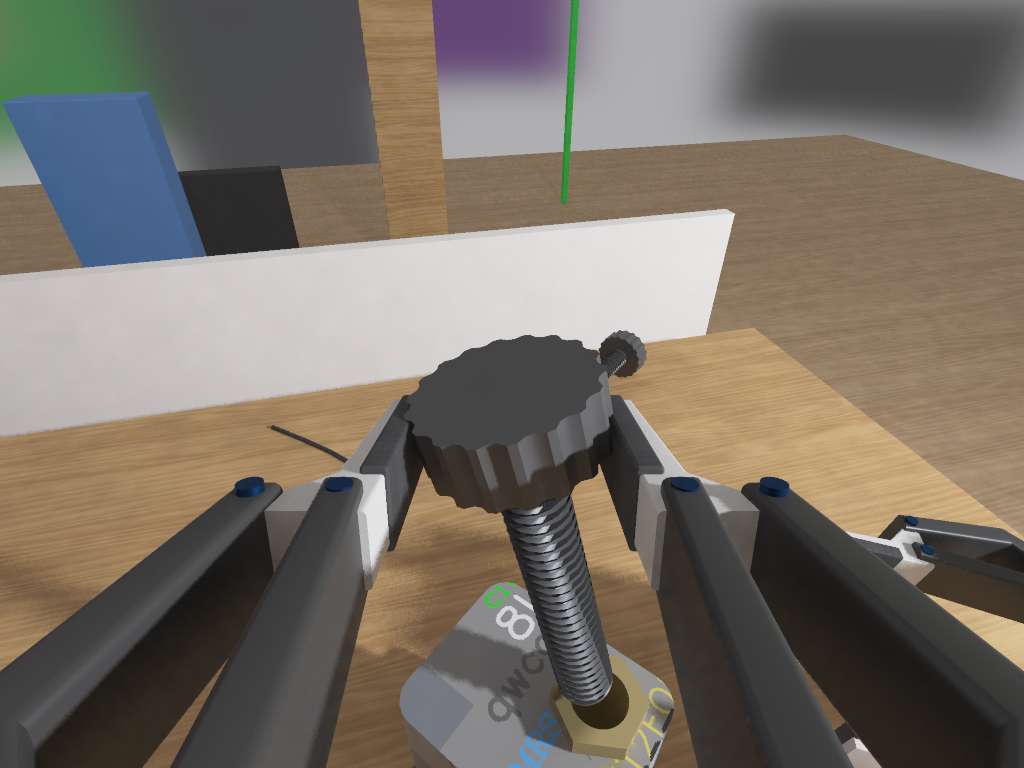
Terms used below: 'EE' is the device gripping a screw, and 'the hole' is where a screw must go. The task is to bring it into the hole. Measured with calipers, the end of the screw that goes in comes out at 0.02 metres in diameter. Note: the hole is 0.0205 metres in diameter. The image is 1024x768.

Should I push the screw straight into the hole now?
No. Swing the screw's top 14° right, pivoting on its tip. Shift the screw 5.9 mm right and 2.3 mm toward the camera. Then push it straight in.
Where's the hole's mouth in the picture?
[599, 697]
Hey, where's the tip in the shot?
[585, 678]
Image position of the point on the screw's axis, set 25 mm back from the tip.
[573, 635]
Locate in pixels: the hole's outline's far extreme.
[604, 668]
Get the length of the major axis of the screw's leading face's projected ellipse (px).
51 px
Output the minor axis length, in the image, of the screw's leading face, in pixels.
51 px
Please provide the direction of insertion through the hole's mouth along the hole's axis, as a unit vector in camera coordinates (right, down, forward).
[0.00, 0.81, 0.58]
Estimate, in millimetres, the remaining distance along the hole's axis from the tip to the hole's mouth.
5.1 mm
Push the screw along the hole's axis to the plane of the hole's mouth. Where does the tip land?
[584, 685]
